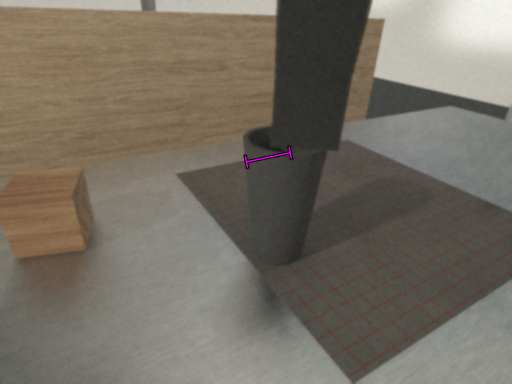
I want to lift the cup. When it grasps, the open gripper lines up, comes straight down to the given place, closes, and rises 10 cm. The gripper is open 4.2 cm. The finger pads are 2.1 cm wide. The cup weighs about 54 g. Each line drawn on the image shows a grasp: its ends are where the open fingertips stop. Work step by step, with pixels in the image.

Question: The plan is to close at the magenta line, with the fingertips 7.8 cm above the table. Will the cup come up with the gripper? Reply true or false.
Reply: Open fingertips: [246, 161] and [290, 152]
Way in: a finger hits the cup at [248, 135].
Answer: false
